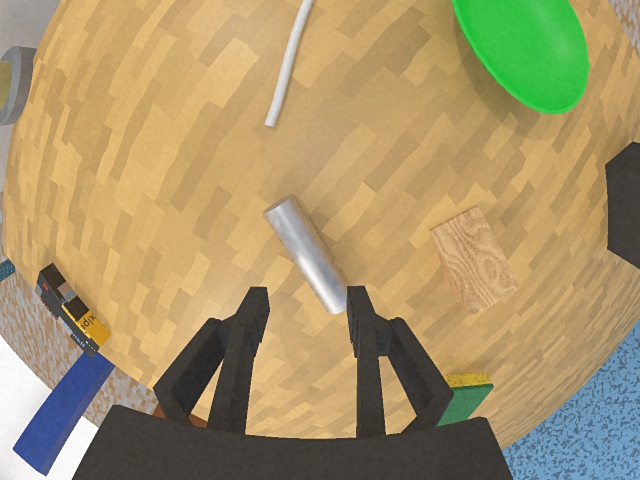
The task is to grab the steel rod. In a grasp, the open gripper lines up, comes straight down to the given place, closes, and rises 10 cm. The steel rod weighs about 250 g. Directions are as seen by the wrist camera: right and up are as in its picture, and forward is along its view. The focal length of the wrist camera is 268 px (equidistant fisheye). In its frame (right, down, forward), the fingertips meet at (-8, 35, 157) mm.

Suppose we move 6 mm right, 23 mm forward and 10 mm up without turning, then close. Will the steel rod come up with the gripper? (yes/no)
yes
